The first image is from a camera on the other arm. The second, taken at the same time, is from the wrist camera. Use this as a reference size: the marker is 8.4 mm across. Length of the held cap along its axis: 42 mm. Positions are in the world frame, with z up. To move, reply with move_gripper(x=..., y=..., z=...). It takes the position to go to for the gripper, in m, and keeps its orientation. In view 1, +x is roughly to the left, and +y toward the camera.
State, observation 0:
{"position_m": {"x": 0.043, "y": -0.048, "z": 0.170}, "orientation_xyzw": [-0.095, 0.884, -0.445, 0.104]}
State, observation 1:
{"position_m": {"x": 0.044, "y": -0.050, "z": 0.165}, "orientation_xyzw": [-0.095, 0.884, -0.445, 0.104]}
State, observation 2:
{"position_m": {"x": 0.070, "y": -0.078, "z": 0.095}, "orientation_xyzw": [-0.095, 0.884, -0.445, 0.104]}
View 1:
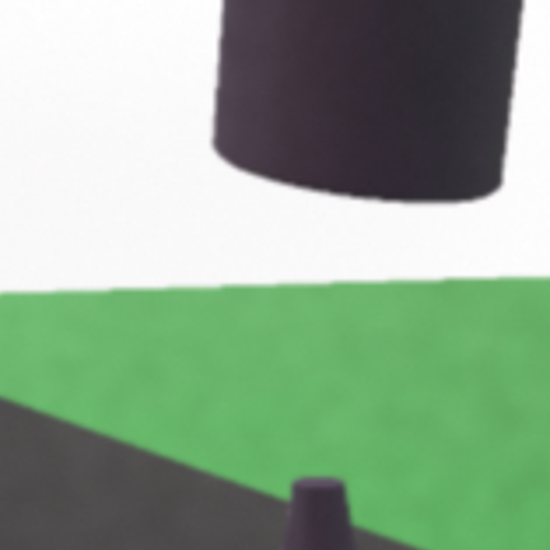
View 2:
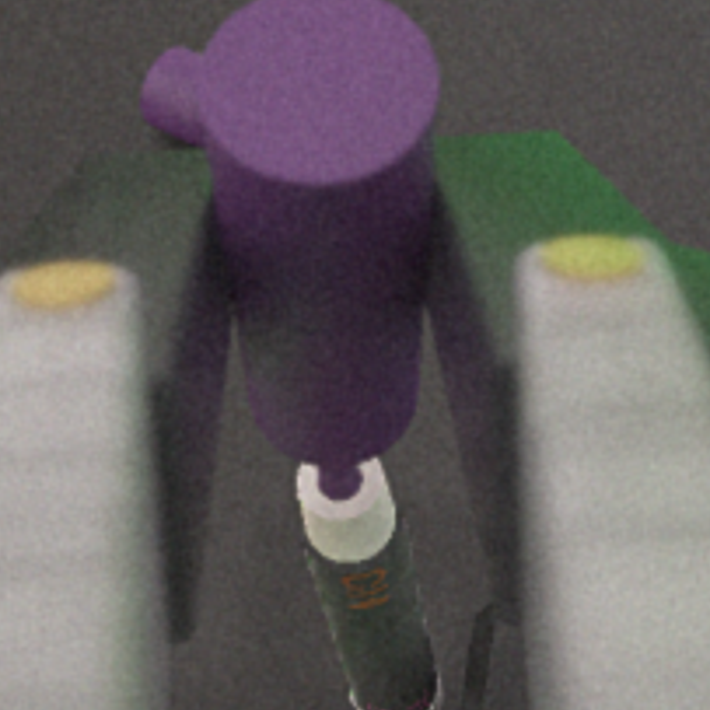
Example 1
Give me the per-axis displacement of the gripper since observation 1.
{"x": 0.026, "y": -0.028, "z": -0.070}
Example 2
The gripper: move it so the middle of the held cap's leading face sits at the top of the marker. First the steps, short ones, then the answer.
Now at {"x": 0.070, "y": -0.078, "z": 0.095}
Move by {"x": 0.002, "y": -0.002, "z": -0.015}
x: 0.070 + 0.002 = 0.072
y: -0.078 - 0.002 = -0.080
z: 0.095 - 0.015 = 0.080
Answer: move_gripper(x=0.072, y=-0.080, z=0.080)
